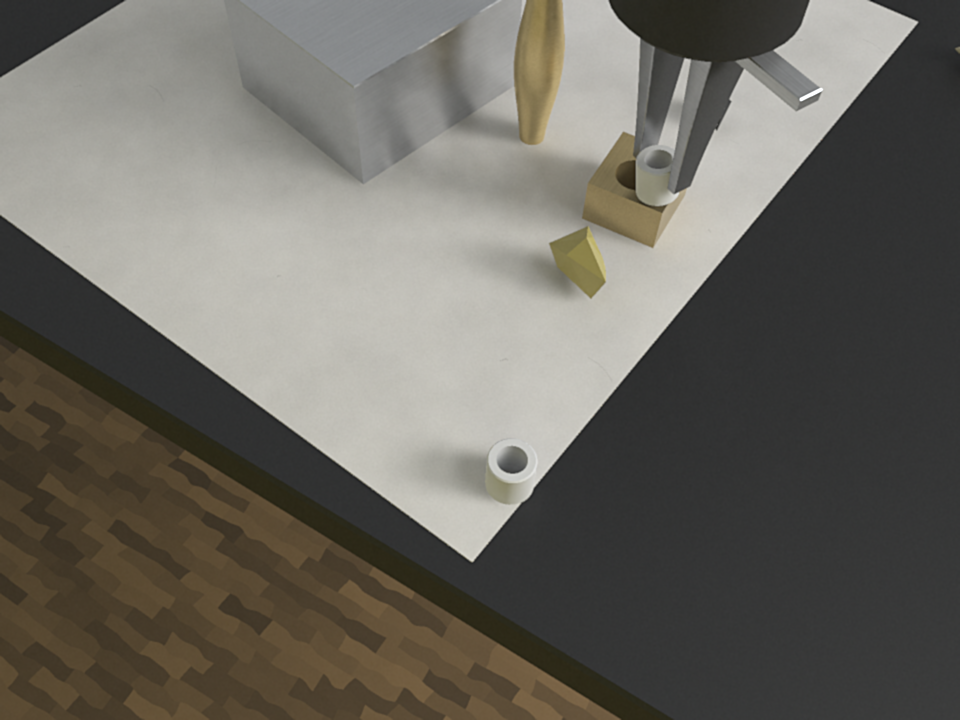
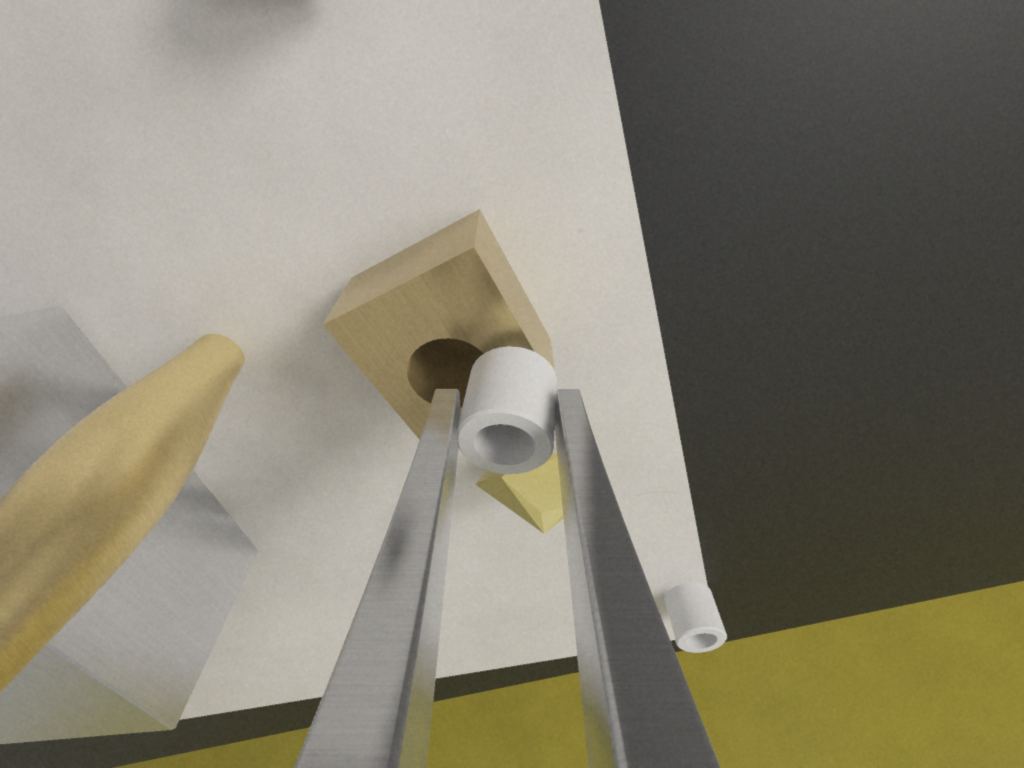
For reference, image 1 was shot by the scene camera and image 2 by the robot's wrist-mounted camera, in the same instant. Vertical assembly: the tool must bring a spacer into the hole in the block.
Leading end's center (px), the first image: (657, 190)
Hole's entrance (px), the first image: (636, 175)
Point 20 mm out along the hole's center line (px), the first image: (643, 144)
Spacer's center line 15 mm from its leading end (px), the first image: (658, 166)
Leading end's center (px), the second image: (513, 380)
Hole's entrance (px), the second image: (450, 375)
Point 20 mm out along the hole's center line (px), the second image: (440, 431)
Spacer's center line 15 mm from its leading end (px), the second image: (506, 428)
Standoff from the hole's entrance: 2.7 mm
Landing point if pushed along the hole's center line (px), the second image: (513, 374)
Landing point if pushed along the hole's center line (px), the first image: (656, 194)
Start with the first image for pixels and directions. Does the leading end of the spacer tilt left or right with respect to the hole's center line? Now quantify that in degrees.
Right, 9°
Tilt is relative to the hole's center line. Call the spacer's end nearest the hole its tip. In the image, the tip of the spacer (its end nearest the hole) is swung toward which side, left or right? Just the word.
right
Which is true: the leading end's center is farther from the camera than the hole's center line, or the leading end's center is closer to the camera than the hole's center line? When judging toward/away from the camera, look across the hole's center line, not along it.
Closer
